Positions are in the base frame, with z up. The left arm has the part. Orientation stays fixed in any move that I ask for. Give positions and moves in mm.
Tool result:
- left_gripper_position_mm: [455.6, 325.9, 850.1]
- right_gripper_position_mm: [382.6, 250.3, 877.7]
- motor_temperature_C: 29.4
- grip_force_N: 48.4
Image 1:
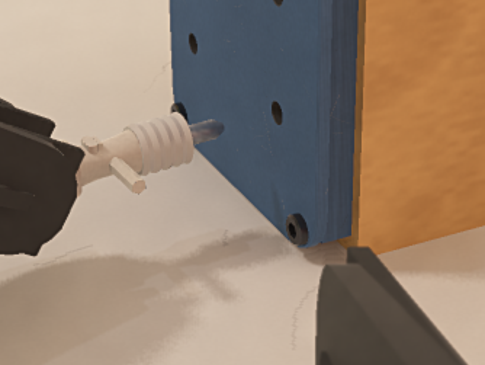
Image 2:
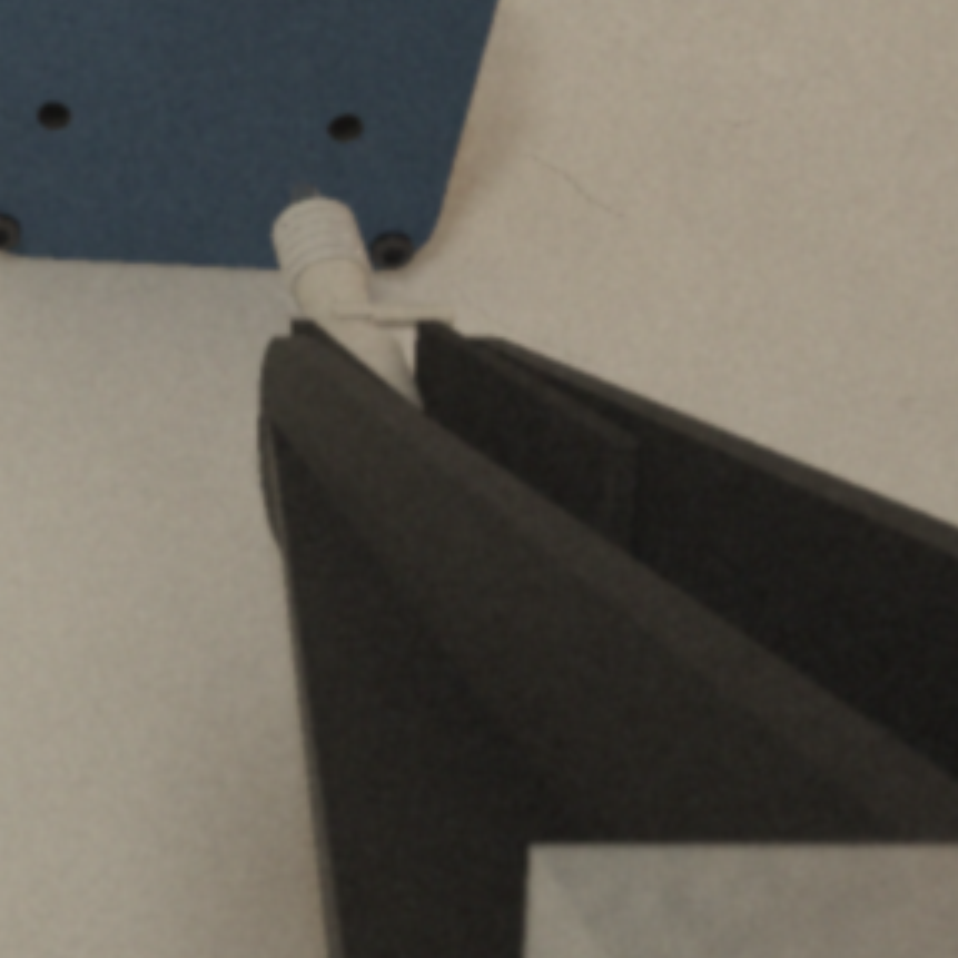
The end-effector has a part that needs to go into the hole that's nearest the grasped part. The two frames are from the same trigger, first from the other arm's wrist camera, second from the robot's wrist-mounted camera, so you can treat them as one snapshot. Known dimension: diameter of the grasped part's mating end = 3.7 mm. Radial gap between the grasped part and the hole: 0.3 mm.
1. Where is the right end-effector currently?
[382.6, 250.3, 877.7]
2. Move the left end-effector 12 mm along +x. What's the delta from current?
[12.0, 0.0, 0.0]
